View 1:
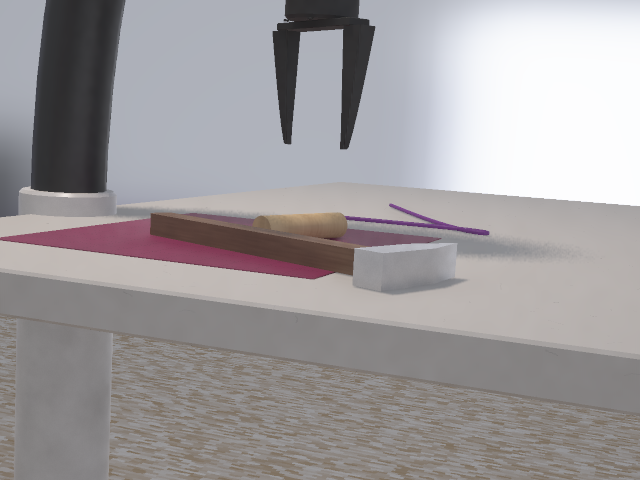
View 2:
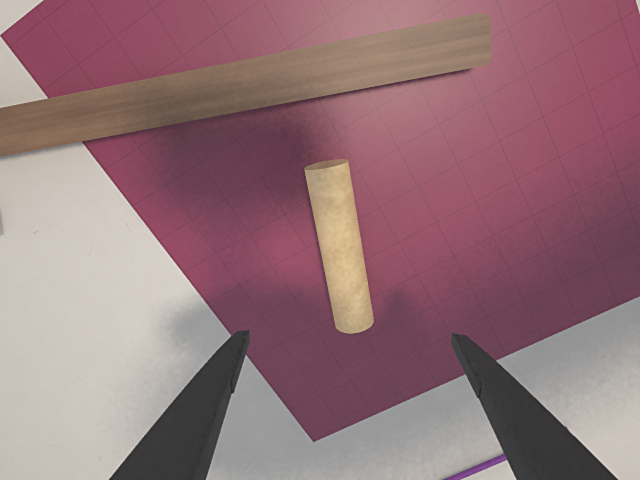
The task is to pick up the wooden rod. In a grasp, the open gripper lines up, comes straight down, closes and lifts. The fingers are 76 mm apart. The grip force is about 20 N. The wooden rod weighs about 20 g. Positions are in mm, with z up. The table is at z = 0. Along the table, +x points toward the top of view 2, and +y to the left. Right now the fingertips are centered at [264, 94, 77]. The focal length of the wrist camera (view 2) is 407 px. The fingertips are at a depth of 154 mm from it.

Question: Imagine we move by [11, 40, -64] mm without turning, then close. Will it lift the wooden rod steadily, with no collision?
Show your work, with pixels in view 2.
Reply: Open fingertips: [193, 247] and [340, 249]
Their height above the table: 13 mm
Way in: a finger hits the wooden rod at [341, 251].
Answer: No.

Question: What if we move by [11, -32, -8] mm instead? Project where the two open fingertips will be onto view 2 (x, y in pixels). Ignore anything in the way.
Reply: [333, 301] and [532, 304]

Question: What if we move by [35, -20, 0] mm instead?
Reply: [301, 250] and [520, 253]
